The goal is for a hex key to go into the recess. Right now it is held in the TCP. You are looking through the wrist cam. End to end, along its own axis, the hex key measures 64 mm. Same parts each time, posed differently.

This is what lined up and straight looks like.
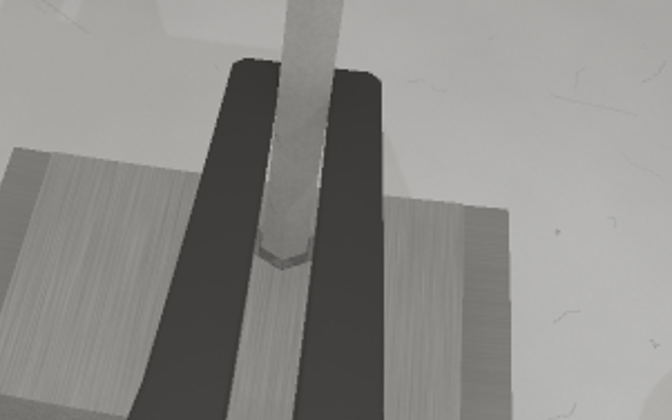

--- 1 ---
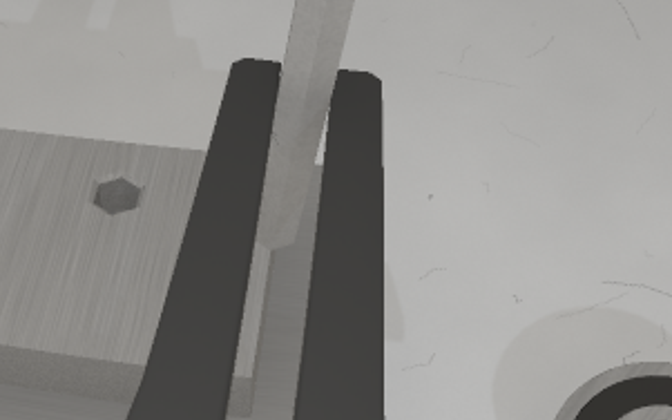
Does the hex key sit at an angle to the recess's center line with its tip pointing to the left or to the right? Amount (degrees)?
left, 6 degrees
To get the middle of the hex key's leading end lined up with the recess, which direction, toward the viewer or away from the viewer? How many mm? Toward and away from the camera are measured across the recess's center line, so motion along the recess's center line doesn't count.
away, 20.5 mm
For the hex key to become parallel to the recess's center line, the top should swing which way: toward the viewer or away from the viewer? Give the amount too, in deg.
away, 5 degrees
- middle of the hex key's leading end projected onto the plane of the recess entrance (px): (271, 277)

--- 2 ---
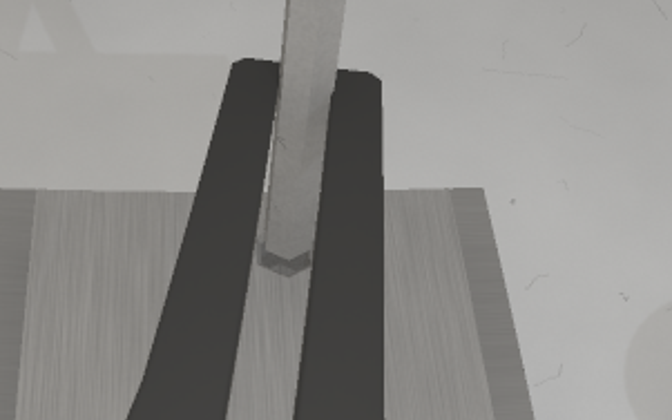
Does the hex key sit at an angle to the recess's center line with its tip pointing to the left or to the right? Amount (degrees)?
0 degrees
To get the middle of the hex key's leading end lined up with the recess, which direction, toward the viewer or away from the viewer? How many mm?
away, 0.1 mm
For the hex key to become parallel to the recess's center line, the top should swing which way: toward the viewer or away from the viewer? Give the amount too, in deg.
0 degrees
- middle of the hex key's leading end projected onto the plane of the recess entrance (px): (285, 250)

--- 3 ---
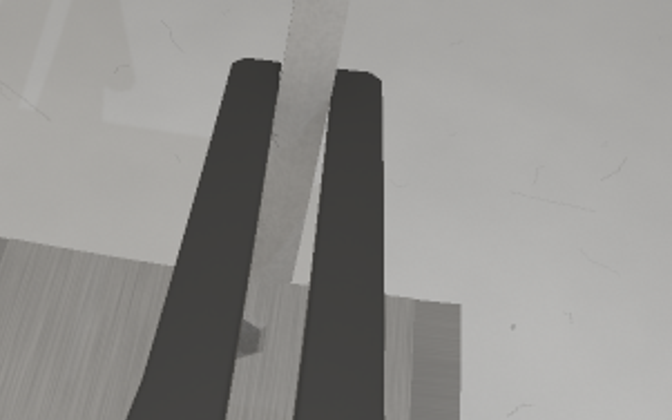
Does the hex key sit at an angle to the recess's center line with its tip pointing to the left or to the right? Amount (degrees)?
left, 2 degrees
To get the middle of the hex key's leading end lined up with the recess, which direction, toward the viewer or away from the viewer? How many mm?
toward, 1.9 mm
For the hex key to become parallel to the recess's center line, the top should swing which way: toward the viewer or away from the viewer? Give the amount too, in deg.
toward, 8 degrees
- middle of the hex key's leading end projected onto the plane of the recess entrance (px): (260, 327)
